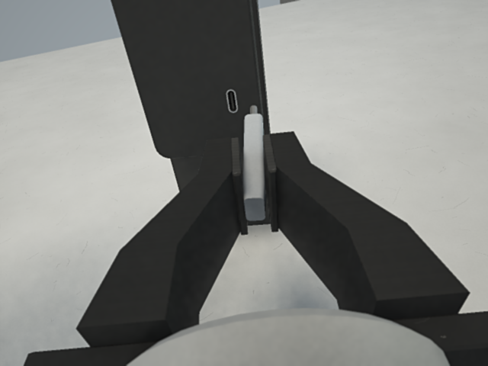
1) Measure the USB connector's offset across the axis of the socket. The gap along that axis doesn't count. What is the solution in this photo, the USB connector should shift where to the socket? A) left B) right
A
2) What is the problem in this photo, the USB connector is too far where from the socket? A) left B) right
B
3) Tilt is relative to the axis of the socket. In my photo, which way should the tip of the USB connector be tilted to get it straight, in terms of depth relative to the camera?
Away from the camera
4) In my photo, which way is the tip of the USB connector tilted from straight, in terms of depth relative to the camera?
Toward the camera
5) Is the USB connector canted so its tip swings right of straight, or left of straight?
Left
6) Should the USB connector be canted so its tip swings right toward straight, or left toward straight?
Right
